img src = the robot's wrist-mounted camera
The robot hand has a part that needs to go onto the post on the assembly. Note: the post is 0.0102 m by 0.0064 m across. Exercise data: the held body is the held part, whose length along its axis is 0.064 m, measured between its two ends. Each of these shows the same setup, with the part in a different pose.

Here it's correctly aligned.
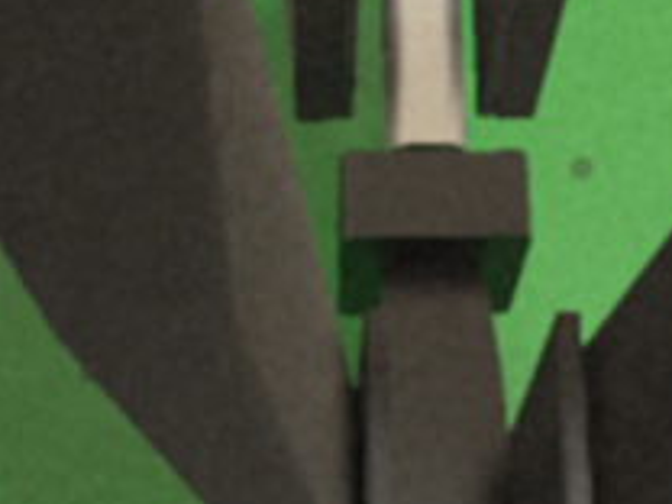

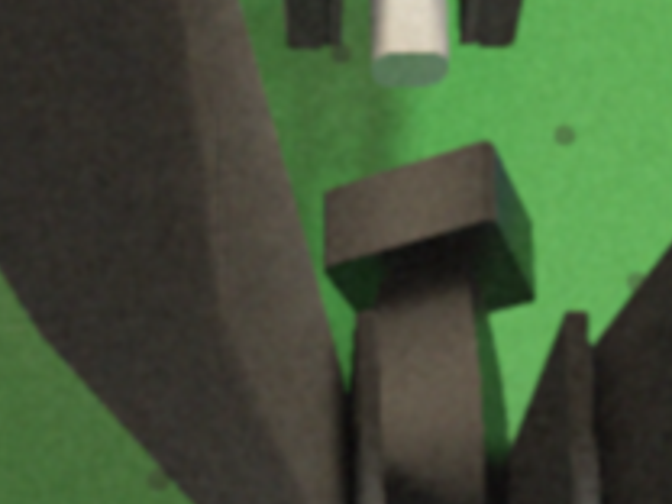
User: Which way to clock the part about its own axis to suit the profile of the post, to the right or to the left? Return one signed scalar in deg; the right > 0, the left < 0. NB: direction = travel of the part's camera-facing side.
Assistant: +26
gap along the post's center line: 21 mm

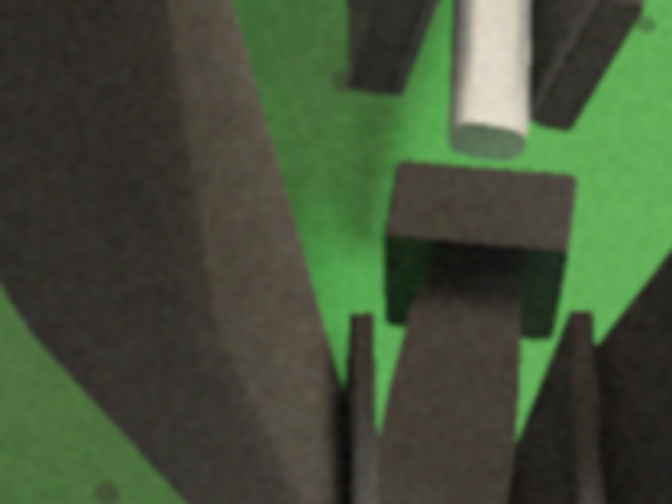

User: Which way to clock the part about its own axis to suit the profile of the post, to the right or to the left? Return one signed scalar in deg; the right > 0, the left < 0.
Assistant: +16

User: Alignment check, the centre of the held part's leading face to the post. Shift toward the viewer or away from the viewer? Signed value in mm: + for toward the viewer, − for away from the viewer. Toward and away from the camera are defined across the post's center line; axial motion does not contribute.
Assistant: +3
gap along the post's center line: 9 mm

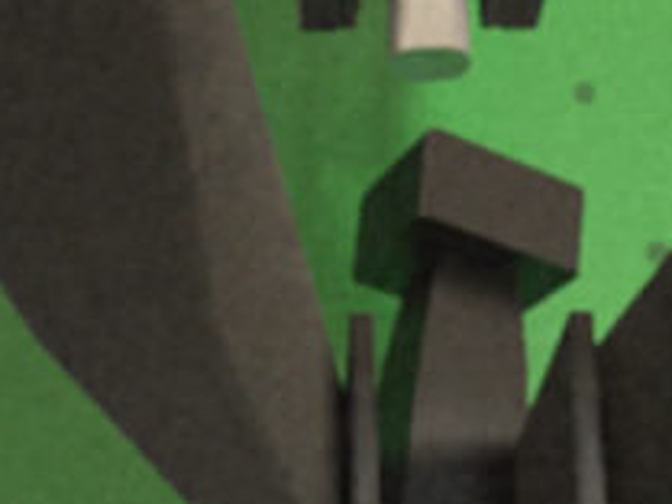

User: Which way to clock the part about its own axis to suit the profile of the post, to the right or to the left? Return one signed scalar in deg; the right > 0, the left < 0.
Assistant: -25

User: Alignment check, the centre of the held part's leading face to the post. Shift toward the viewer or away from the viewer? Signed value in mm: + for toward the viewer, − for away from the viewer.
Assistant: +1
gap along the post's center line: 17 mm

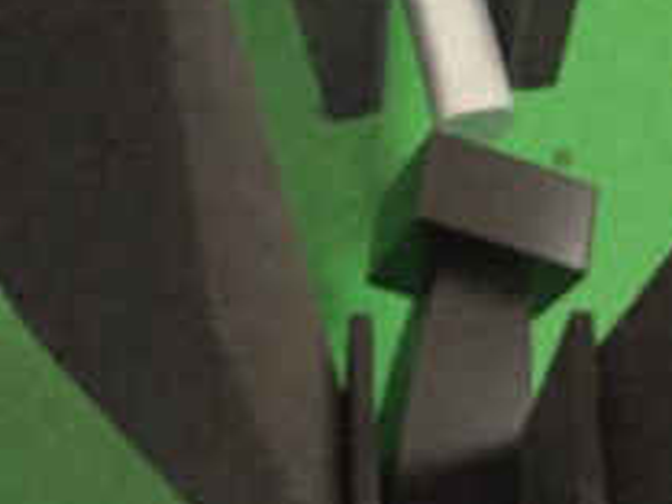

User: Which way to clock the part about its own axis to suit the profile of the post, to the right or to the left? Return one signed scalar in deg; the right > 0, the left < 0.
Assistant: -18

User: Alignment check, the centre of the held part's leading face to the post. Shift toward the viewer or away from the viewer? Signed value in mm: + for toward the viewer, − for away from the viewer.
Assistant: -3
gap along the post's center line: 12 mm

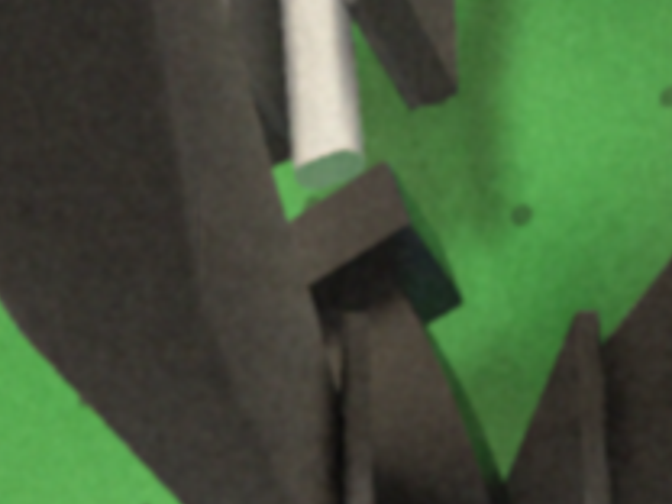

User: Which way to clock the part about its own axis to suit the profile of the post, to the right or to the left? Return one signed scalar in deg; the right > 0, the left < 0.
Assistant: +1

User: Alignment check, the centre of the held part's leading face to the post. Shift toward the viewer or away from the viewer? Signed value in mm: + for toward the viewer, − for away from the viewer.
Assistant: -5
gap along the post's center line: 16 mm

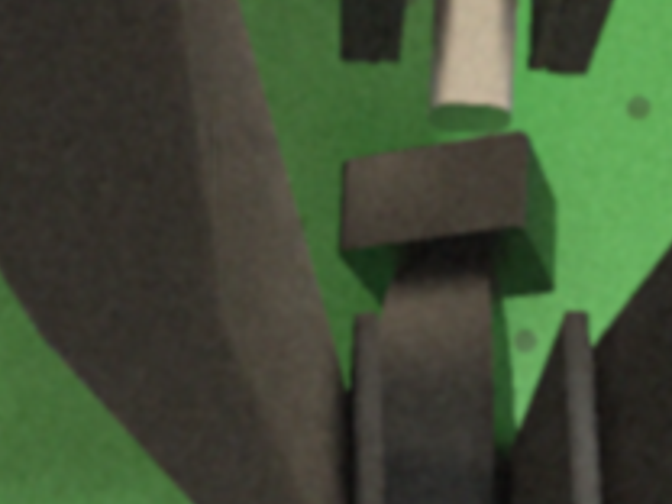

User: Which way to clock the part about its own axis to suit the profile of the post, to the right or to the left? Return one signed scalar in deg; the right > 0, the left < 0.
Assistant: +23

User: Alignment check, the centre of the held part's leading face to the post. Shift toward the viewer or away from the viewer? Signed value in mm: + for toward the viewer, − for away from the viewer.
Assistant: 0
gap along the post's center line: 8 mm

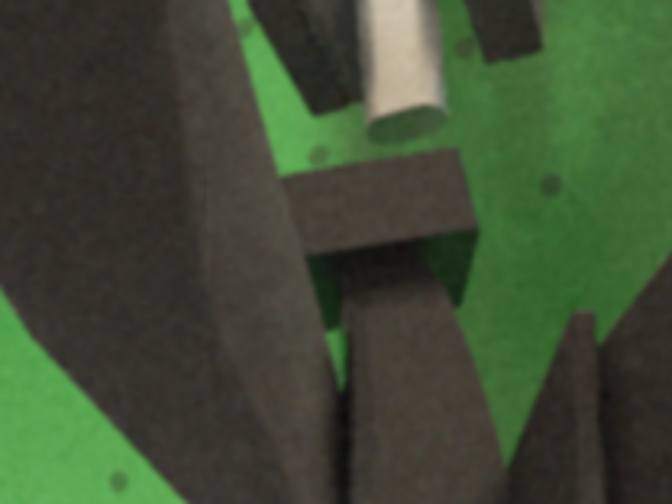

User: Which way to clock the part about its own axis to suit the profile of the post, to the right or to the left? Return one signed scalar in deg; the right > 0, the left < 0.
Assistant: -22

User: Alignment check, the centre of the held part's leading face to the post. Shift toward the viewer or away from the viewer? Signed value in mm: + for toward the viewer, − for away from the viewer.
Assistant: +2
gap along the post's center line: 9 mm
